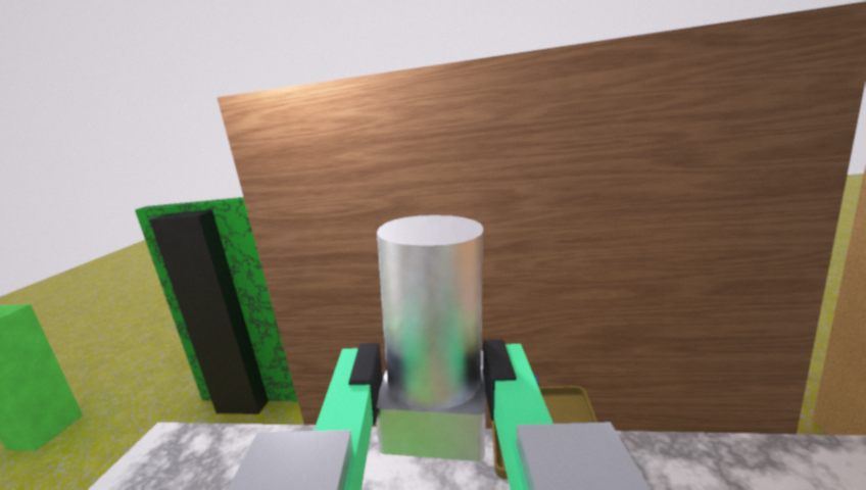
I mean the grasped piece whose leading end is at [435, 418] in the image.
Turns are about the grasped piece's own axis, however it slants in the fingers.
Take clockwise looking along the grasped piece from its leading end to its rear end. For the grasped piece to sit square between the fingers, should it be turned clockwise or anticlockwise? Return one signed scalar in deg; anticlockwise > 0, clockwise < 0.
-7
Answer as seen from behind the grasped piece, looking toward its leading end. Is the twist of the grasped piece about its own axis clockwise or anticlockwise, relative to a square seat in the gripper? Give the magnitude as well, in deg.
7 deg clockwise
